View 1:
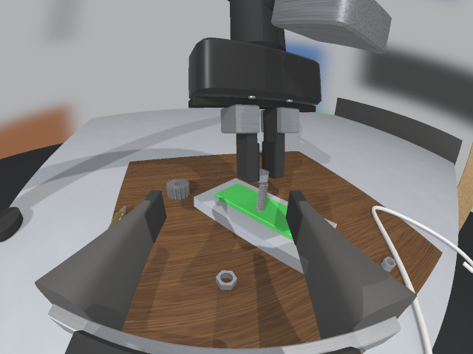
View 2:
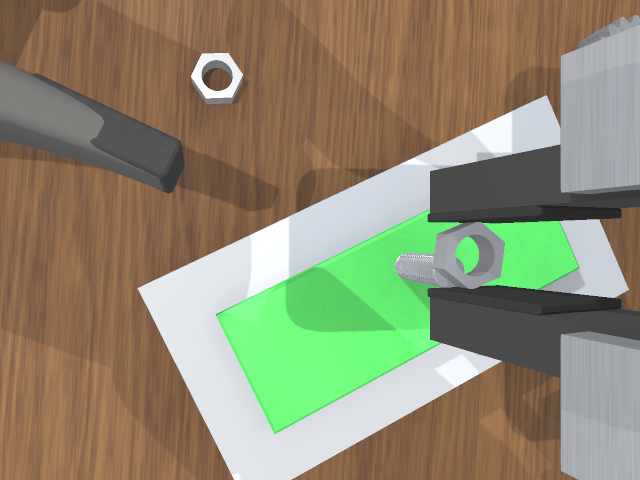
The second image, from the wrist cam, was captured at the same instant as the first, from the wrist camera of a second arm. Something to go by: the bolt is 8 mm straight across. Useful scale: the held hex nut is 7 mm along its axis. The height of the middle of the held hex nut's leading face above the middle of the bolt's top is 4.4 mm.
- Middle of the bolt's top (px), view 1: [264, 183]
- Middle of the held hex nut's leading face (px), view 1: [260, 179]
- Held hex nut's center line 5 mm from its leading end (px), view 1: [261, 173]
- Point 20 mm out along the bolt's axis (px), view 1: [267, 162]
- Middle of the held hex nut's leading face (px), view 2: [460, 254]
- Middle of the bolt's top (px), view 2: [449, 272]
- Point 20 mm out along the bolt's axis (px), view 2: [493, 278]
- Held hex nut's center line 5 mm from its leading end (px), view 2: [471, 255]
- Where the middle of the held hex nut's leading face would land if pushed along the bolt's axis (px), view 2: [452, 254]
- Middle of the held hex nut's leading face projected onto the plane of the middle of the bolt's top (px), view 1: [259, 183]
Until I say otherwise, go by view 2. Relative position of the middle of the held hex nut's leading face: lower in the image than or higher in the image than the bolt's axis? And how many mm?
Higher, 4 mm
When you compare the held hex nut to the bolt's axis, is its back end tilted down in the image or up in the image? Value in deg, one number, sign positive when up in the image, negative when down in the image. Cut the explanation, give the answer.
0.0
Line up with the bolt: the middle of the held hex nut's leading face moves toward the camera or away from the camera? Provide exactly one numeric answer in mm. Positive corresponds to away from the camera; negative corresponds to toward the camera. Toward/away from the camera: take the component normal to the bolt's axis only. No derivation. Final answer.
0
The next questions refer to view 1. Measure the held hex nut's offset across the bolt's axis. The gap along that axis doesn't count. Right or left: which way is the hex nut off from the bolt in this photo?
It's off to the left.
